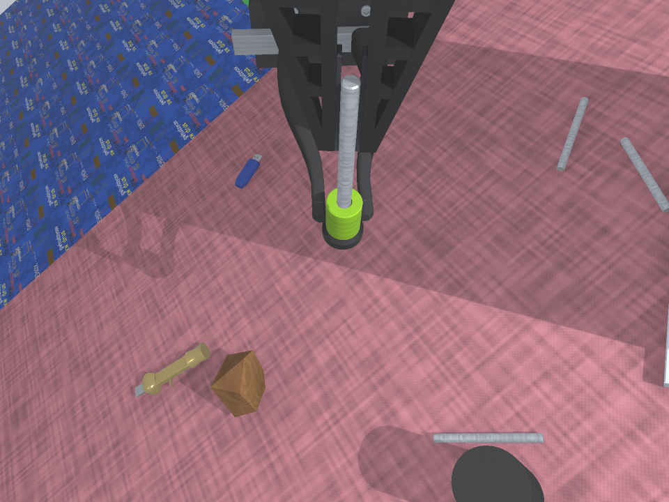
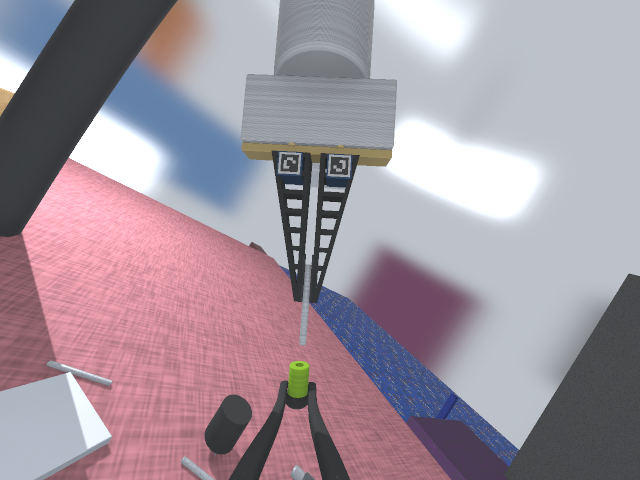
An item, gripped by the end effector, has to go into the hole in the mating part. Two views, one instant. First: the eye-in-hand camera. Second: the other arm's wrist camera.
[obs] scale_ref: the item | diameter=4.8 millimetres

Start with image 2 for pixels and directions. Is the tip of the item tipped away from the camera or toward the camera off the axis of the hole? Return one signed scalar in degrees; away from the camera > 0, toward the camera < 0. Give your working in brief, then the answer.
If it were straight, the item would be seen about 72° from end-on
It's seen about 72° from end-on
Its rear end leans 72 - 72 = 0°
So: 0

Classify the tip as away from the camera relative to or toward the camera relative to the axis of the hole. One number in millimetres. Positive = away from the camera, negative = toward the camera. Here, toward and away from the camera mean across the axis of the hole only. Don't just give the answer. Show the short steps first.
Image 2: tip at [302, 344], hole at [299, 364]
Image 1: tip at [343, 203], hole at [344, 201]
Let g be the gap along the axis, d the offset away from image 2's camera, and s the offset to the right in image 2
s ≈ 0.9 mm
In image 2 it looks 12.5 mm out along the axis: 0.92 g + 0.38 d = 12.5
In image 1 it looks -0.5 mm out along the axis: 0.53 g - 0.85 d - 0.09 s = -0.5
Solving: g = 10.6 mm, d = 7.1 mm
So: 7.1
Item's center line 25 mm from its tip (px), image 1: [346, 157]
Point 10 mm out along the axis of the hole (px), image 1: [345, 186]
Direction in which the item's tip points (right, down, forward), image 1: [-0.01, 0.44, 0.90]
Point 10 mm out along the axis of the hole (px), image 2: [300, 349]
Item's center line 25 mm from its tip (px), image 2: [305, 307]
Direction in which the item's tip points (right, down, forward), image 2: [-0.07, 0.99, -0.10]
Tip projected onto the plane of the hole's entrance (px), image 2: [301, 360]
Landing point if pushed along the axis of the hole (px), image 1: [343, 218]

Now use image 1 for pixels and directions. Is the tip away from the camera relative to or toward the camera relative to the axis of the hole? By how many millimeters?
7.1 mm toward

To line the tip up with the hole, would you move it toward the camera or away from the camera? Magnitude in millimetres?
7.1 mm away
